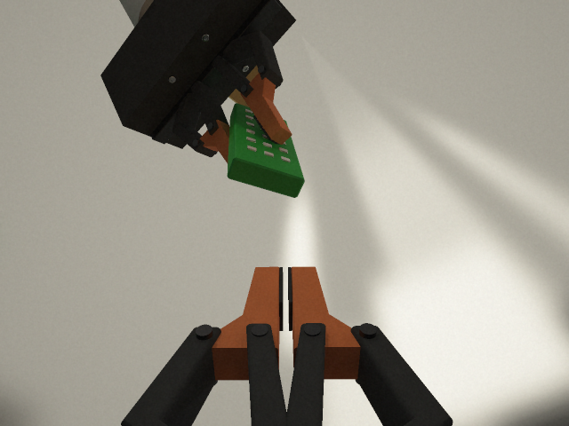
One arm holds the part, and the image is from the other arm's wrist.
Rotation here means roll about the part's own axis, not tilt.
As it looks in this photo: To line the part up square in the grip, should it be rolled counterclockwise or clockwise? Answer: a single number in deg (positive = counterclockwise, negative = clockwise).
-23
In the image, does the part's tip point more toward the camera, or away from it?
toward
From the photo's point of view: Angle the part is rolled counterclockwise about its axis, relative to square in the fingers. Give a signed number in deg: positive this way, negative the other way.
23
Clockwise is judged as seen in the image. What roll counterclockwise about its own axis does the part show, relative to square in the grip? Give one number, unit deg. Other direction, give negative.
23
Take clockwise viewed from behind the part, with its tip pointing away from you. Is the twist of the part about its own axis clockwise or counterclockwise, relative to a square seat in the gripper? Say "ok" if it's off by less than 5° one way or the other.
clockwise
